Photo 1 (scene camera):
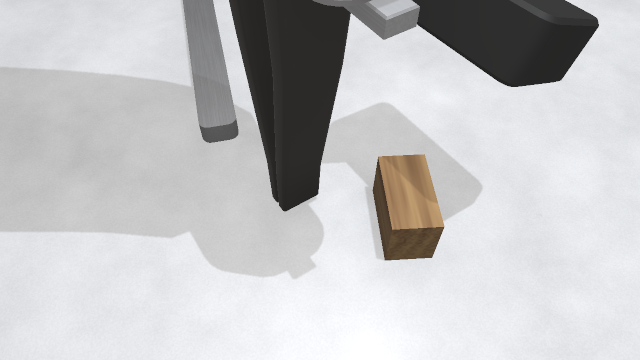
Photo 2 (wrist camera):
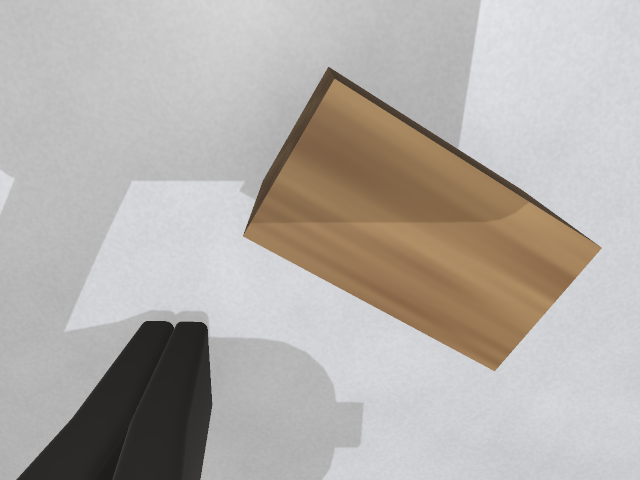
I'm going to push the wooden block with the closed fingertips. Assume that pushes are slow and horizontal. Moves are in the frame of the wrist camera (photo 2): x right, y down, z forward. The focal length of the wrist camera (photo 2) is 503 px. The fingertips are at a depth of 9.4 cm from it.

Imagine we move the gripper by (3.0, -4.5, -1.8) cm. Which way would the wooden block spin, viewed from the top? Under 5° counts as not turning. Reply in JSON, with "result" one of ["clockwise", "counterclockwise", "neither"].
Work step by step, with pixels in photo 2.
The push goes from (178, 367) to (340, 98).
In photo 2, it goes mostly up.
The center of mass is at (406, 209). Projected to the push's height, it's at (397, 193).
The push's line passes left of the center of mass.
Pushing up, left of the center of mass, turns it clockwise.
Answer: {"result": "clockwise"}
